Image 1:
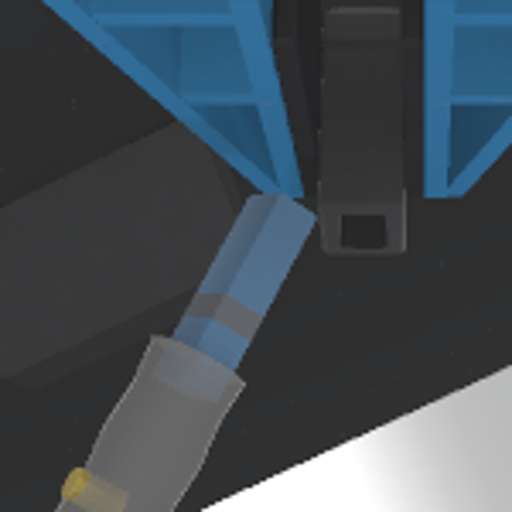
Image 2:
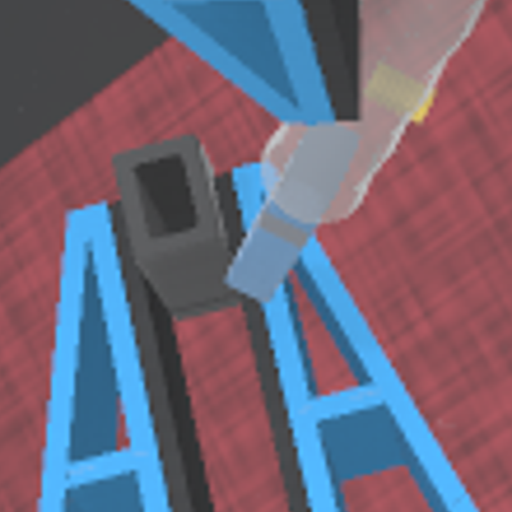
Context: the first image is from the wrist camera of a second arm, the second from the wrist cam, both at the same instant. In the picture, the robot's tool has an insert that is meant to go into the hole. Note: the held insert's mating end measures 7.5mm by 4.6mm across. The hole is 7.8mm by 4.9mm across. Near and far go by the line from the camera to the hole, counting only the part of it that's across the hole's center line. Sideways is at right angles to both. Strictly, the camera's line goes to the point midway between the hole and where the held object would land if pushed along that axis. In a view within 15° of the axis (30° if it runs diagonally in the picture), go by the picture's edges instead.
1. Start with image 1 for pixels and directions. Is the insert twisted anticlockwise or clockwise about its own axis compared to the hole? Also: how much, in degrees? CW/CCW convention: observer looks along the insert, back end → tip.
36 deg clockwise

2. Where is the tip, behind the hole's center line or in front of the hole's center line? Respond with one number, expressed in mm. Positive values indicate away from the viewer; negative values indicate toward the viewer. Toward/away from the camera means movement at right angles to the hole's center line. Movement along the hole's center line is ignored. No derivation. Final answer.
-9.2

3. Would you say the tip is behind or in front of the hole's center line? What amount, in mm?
9.2 mm in front

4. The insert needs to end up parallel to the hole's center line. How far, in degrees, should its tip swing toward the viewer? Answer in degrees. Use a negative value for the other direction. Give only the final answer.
-10

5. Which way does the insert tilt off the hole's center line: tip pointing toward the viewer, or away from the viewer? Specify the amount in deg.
10 deg toward

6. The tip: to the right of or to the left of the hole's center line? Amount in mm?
7.9 mm left

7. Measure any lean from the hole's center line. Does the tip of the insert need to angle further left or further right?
Further left

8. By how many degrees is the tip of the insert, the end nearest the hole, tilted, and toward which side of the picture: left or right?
25° to the right

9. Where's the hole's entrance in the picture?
[362, 231]

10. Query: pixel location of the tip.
[283, 205]

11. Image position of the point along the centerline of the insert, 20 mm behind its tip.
[184, 387]

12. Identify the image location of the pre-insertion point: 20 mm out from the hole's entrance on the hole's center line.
[358, 416]

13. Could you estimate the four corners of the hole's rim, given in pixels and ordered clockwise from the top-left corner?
[336, 214], [385, 214], [387, 248], [340, 248]

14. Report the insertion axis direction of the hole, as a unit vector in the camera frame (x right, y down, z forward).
[0.01, -0.92, 0.40]

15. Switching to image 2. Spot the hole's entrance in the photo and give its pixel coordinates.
[165, 196]

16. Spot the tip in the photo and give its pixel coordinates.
[259, 264]

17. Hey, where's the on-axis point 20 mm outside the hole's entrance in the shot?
[126, 126]

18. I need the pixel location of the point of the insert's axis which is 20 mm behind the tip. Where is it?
[324, 156]

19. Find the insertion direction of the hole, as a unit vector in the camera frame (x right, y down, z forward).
[0.02, 0.27, 0.96]

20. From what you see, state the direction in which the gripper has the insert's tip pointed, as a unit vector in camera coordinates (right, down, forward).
[-0.38, 0.47, 0.80]

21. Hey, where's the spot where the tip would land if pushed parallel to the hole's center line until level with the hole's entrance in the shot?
[261, 270]

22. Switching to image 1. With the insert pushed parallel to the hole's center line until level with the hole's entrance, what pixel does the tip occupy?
[284, 187]

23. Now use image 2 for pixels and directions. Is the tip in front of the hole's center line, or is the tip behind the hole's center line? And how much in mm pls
11.1 mm in front

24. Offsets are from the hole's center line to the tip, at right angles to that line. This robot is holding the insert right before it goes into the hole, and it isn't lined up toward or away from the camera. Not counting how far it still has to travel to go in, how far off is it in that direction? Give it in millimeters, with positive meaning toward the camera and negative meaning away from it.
+11.1 mm
